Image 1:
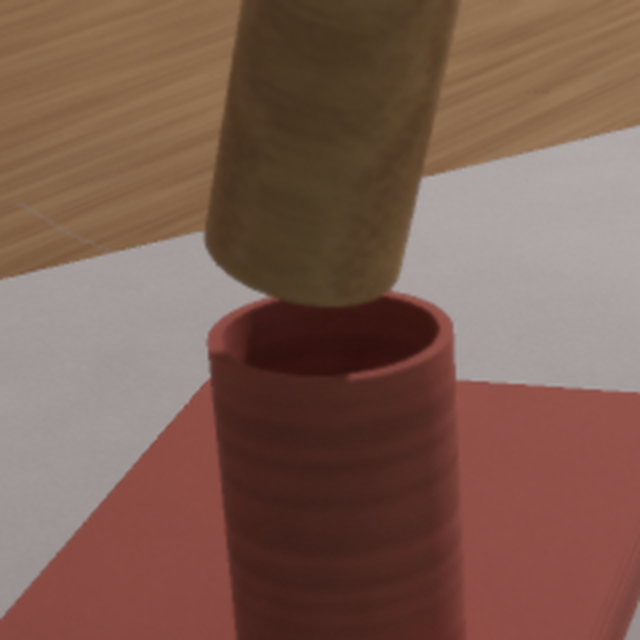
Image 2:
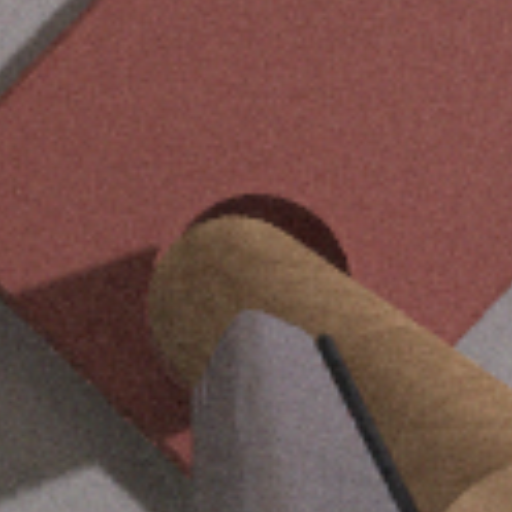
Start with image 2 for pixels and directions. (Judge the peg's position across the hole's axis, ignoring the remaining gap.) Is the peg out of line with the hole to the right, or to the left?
left
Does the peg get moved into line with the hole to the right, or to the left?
right
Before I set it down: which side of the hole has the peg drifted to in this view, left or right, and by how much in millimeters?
Left, 3 millimeters
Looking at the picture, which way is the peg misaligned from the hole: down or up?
Down
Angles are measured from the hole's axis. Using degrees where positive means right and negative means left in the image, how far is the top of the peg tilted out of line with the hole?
7°
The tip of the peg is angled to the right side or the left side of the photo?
It is angled to the left side.
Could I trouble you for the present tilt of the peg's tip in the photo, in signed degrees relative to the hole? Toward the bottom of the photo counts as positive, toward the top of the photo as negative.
-16°
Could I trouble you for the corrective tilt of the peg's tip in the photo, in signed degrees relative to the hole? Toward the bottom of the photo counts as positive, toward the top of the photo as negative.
+16°
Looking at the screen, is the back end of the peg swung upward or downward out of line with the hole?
downward
